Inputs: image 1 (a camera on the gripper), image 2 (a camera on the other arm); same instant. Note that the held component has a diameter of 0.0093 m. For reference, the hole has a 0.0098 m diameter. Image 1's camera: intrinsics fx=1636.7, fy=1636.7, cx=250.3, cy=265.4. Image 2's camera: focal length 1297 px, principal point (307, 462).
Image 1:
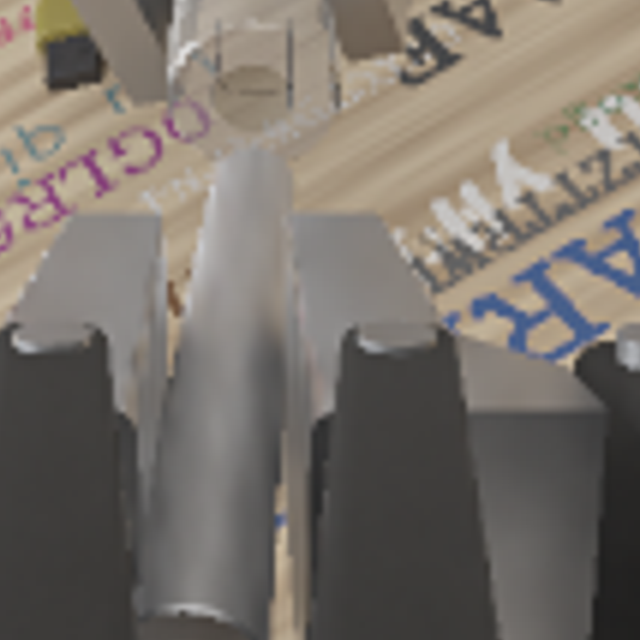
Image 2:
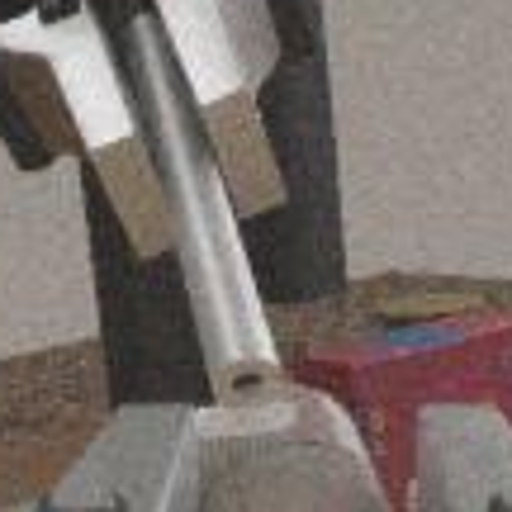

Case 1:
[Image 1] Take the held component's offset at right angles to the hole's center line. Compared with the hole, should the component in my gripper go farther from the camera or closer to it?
It should go farther from the camera.
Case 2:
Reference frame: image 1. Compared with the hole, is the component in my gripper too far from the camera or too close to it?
It's too close to the camera.
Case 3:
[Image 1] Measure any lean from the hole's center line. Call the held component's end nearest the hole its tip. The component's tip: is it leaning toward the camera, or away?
away
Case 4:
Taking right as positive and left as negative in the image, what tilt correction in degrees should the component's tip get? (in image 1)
-2°
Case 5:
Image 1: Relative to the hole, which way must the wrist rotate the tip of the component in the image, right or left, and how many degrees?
Left, 2 degrees
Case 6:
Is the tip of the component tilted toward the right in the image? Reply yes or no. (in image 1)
yes
